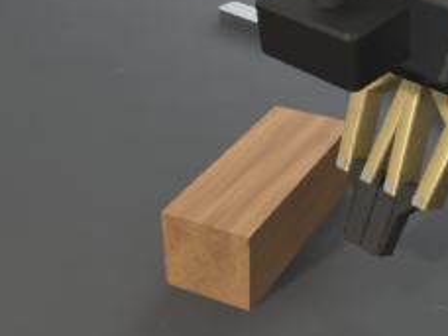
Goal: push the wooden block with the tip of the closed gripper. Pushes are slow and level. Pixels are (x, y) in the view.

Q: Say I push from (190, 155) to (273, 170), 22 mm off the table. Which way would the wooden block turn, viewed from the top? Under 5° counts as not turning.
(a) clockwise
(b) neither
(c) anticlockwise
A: a
